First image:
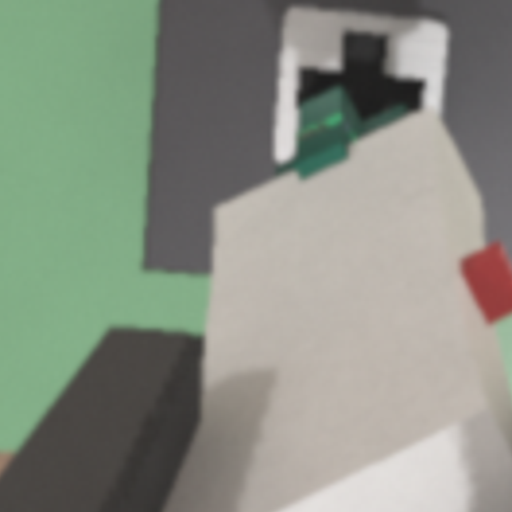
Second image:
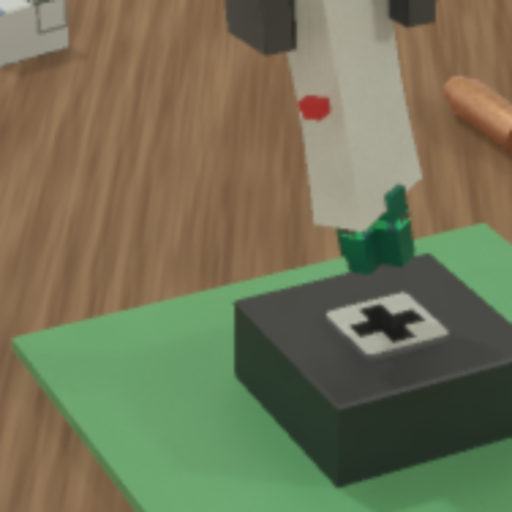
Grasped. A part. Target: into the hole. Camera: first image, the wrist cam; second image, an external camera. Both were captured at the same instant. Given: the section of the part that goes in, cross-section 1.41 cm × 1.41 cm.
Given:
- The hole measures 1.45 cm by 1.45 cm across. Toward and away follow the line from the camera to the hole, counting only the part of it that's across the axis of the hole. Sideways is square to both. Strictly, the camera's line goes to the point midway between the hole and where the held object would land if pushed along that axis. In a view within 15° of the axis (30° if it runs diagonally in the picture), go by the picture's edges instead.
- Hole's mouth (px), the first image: (360, 94)
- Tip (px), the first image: (351, 151)
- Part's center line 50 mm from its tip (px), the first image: (354, 453)
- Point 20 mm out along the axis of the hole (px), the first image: (332, 149)
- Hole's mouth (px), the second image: (387, 323)
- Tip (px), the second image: (378, 257)
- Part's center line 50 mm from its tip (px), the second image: (337, 15)
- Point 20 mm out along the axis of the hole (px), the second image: (389, 232)
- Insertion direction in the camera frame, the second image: [-0.01, 0.84, 0.54]
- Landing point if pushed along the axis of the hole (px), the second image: (377, 319)
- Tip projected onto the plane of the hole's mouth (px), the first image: (368, 113)
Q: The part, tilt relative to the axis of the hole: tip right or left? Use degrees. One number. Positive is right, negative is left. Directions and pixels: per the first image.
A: -10
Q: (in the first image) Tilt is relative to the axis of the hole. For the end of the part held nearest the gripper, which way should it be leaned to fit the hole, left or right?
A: left
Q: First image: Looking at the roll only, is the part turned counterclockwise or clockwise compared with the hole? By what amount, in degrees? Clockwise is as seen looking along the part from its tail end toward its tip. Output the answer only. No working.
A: Counterclockwise, 30°
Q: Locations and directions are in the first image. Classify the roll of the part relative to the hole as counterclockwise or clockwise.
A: Counterclockwise
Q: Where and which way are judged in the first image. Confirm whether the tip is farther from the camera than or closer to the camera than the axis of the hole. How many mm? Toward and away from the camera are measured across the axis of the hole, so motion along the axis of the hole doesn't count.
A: Farther, 1.6 mm
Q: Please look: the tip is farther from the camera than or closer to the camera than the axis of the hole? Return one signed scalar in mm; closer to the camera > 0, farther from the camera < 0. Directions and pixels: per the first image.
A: -1.6
